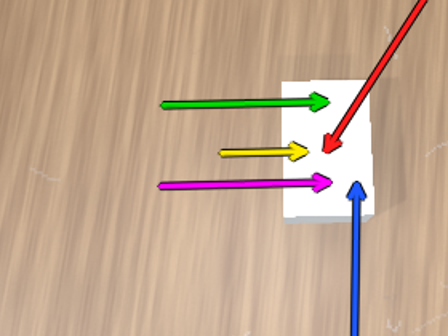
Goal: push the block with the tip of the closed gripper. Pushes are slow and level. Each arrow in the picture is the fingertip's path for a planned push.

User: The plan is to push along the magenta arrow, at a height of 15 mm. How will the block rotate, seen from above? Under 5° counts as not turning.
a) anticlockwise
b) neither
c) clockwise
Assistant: a
